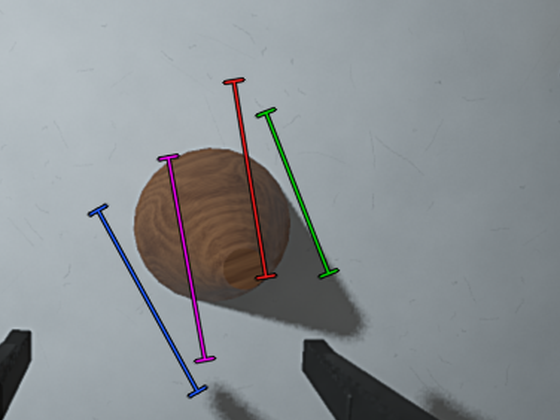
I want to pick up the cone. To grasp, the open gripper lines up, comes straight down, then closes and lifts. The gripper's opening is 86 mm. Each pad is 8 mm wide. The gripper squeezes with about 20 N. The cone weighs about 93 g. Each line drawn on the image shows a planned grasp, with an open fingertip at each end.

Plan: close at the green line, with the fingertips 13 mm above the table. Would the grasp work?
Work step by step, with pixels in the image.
Open fingertips: (266, 112) and (328, 273)
Way in: clear.
Between the pads: nothing. They close 5 mm to the side of it.
Answer: No.
